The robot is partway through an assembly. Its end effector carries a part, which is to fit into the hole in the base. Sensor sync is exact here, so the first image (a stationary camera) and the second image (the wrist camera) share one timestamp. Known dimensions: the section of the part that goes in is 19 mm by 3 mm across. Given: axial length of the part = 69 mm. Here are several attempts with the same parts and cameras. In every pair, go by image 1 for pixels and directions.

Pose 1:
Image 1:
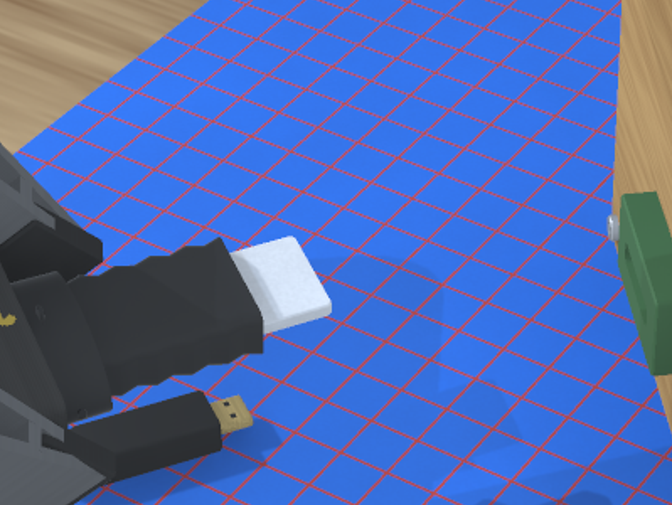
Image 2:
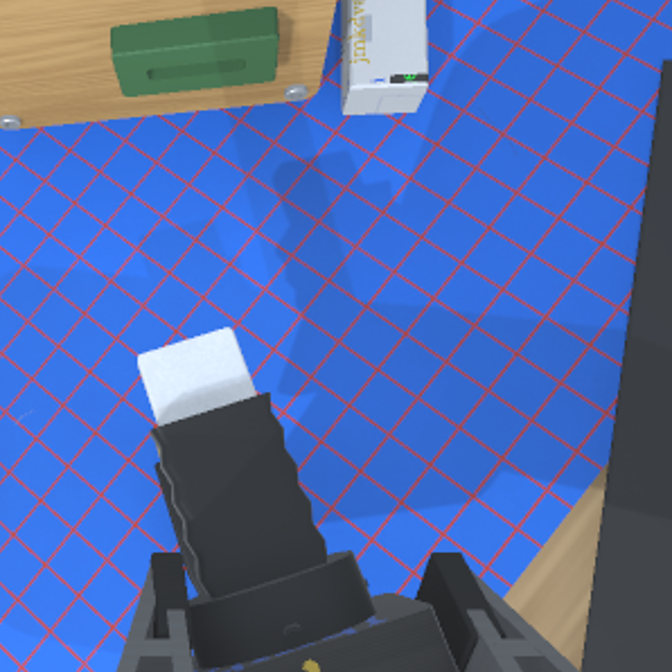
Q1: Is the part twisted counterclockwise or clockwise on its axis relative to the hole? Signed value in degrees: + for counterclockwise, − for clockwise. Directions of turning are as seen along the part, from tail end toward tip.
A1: -9
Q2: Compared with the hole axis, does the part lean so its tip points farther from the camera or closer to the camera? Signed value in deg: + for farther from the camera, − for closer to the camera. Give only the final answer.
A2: 13
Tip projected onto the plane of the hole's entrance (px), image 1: (632, 245)

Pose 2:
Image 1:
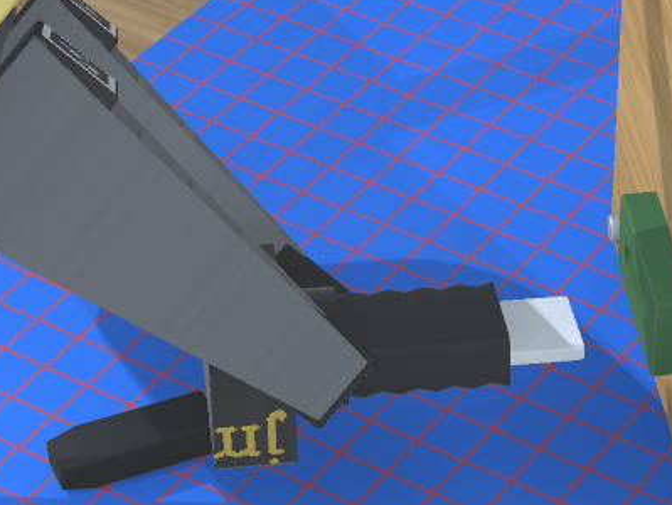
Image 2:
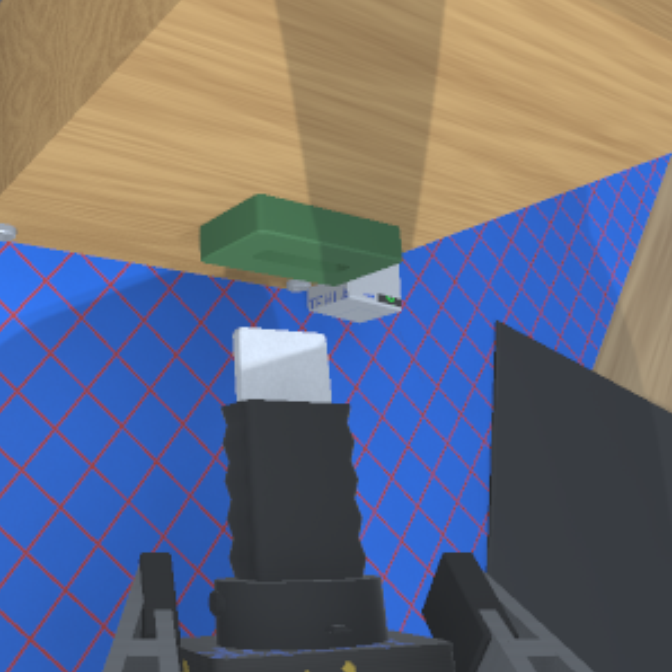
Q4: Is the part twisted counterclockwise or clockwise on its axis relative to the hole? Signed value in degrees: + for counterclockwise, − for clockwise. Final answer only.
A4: 9
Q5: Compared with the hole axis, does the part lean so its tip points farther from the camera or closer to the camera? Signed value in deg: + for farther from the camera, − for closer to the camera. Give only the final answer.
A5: 1
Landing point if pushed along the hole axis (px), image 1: (634, 321)
